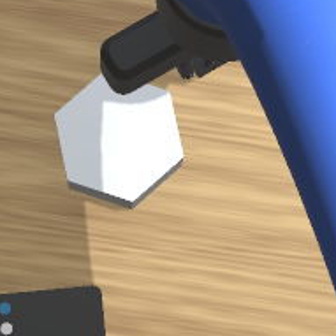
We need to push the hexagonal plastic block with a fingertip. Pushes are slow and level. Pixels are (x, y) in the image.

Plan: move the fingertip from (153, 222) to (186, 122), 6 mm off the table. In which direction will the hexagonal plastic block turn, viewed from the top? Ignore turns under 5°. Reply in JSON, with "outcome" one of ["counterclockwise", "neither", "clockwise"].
{"outcome": "counterclockwise"}
